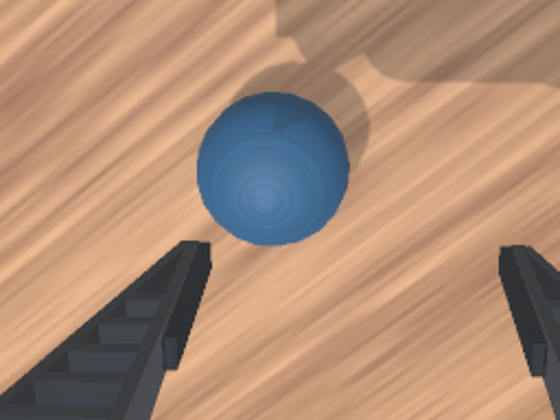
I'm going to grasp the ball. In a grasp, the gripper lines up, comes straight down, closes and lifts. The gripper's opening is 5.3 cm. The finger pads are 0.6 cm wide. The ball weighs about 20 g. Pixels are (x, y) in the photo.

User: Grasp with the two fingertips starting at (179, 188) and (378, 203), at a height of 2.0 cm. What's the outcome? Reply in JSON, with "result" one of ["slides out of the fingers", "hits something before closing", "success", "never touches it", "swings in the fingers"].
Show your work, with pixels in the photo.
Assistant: Way in: clear.
The fingers overlap it by 1.9 cm from their tips.
Width at the pads: 3.7 cm
Once gripped, the pads press on it about 20° from head-on.
Weight: about 20 g
Center of mass: (273, 168), 0.8 cm horizontally from the middle of where it's gripped
The pads can hold that.
Answer: {"result": "success"}
